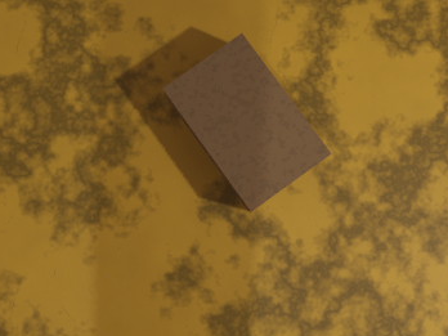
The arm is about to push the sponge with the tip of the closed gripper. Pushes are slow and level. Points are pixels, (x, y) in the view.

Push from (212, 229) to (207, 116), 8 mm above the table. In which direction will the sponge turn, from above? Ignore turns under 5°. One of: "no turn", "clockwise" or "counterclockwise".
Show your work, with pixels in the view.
In the view, it goes mostly up.
The center of mass is at (245, 124).
The push's line passes left of the center of mass.
Pushing up, left of the center of mass, turns it clockwise.
Answer: clockwise
